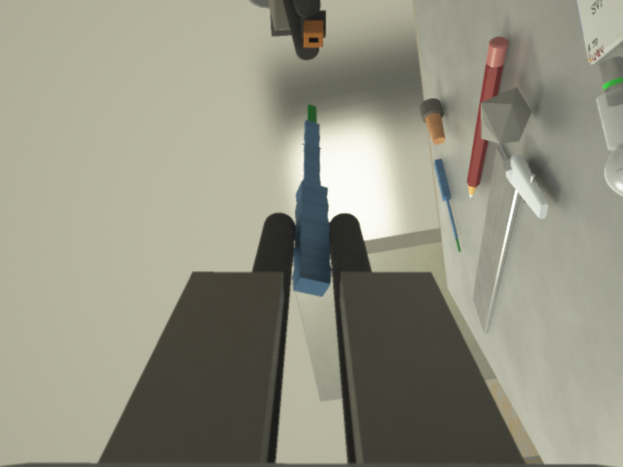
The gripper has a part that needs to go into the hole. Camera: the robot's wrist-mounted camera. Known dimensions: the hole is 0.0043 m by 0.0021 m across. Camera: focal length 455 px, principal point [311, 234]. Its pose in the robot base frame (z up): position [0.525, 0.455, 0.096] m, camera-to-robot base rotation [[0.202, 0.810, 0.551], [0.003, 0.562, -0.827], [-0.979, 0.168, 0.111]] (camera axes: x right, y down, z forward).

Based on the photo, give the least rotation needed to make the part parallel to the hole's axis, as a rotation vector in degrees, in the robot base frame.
[0, 0, 2]
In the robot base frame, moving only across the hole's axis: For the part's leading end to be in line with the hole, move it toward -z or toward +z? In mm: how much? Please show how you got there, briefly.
Move to the right ≈ 0.6 mm, along [0.20, 0.01, -0.98]
Move further from the camera ≈ -21.6 mm, along [0.96, -0.19, 0.20]
z: 0.6 × -0.98 + -21.6 × 0.2 = -4.9 mm
So: 4.9 mm -z
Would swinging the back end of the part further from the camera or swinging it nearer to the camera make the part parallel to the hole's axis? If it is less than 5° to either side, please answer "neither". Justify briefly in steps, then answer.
If it were straight, the part would be seen about 29° from end-on
It's seen about 31° from end-on
Its back end leans 31 - 29 = 2° further from the camera, so its tip points nearer to the camera
So: neither
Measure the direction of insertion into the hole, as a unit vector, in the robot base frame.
[-0.18, -0.98, -0.04]
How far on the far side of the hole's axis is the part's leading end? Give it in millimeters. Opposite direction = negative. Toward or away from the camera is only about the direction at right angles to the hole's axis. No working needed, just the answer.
+21.6
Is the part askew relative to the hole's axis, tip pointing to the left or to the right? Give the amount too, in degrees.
0°
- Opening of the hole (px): [313, 40]
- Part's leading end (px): [312, 106]
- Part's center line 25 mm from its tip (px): [311, 138]
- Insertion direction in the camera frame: [0.00, -0.71, 0.71]
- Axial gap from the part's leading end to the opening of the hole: 21.7 mm
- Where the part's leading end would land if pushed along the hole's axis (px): [312, 84]
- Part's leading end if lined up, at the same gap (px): [313, 60]
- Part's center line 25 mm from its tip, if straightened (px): [311, 137]
